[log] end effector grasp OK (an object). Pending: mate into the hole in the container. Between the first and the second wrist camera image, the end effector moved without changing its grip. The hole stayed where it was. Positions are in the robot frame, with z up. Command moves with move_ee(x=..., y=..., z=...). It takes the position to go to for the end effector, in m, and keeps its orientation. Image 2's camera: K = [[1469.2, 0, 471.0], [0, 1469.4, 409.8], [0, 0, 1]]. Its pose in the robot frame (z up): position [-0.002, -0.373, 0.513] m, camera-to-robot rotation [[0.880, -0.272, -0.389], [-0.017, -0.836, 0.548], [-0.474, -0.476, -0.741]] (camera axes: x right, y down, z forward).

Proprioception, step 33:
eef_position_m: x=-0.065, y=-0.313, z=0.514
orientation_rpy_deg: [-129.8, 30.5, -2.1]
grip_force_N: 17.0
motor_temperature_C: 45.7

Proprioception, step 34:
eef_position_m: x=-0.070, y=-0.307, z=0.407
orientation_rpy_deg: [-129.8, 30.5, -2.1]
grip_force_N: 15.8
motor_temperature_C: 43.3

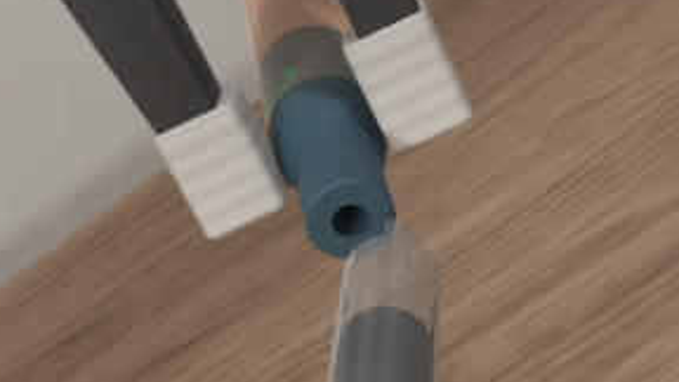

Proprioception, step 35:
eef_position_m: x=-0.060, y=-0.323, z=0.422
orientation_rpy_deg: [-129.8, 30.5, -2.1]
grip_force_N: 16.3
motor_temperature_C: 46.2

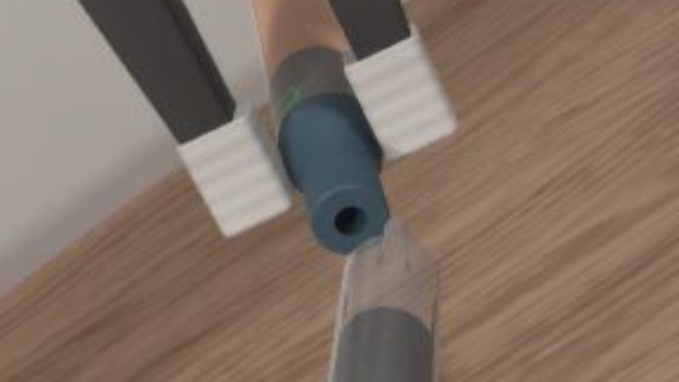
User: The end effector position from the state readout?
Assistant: x=-0.060, y=-0.323, z=0.422
